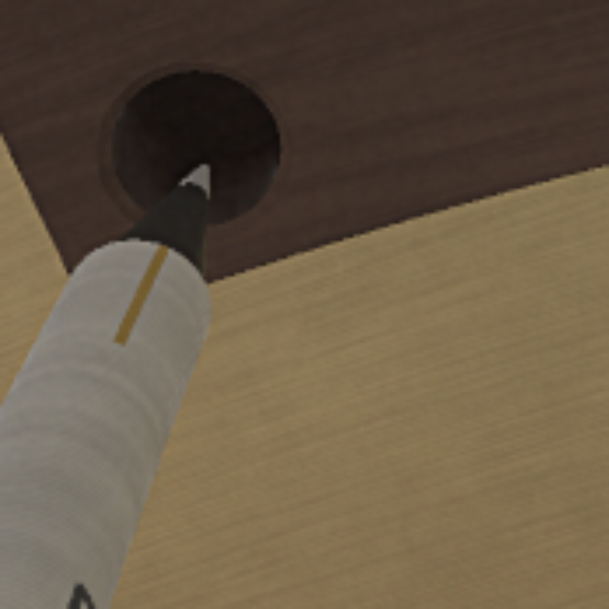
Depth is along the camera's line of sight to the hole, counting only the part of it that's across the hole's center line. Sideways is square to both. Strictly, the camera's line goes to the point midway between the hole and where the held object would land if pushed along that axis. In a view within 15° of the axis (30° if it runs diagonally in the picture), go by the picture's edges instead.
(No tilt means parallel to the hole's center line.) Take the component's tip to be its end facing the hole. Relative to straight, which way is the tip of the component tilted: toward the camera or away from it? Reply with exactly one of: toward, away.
toward

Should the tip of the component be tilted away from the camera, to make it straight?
Yes

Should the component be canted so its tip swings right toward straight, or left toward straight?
Left

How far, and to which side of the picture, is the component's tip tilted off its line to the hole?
2° to the right

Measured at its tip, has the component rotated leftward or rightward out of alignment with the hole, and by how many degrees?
Rightward, 2°

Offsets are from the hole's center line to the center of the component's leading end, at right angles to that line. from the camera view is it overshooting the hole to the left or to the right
to the right

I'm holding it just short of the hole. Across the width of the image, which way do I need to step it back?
To the left.

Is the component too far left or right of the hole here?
right
